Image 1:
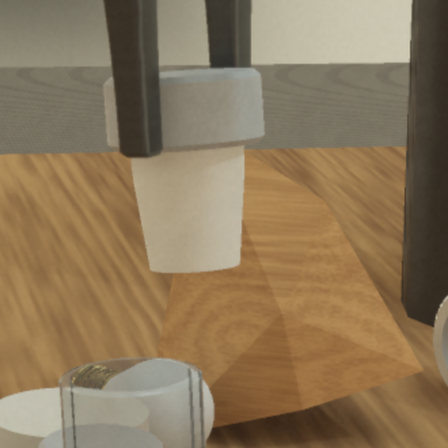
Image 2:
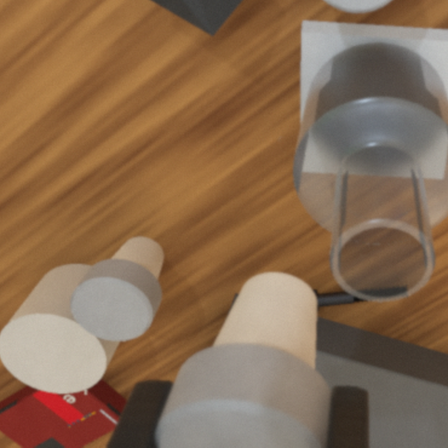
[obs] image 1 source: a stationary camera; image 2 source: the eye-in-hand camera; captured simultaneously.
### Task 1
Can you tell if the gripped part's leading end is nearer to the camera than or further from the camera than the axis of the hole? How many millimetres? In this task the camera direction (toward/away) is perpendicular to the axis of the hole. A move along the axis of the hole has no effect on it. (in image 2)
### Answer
Nearer, 0.4 mm
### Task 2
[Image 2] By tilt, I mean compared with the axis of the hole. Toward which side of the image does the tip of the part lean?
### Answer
Right
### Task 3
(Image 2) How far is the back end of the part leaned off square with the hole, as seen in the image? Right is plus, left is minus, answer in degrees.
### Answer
-4°
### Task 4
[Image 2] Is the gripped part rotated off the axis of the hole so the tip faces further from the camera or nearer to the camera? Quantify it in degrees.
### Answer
Nearer, 4°
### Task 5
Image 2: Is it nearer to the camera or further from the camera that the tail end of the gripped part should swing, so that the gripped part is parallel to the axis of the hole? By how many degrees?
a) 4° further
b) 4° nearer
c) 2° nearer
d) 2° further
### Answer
b
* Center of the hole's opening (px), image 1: (130, 375)
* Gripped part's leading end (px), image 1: (195, 266)
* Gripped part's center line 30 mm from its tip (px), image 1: (182, 84)
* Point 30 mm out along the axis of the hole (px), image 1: (120, 189)
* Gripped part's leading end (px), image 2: (278, 300)
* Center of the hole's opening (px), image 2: (382, 263)
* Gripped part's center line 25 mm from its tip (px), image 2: (248, 417)
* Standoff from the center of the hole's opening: 13.4 mm
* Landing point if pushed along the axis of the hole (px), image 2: (286, 256)
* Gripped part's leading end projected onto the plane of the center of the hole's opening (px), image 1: (198, 344)
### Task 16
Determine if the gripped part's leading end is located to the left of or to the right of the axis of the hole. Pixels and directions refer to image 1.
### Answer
Right
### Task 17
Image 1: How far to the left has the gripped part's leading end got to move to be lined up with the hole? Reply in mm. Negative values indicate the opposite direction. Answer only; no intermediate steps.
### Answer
11.3
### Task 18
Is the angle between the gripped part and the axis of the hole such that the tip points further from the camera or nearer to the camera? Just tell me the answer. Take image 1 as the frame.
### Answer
Nearer
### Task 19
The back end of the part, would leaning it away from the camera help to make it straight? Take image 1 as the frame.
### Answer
No
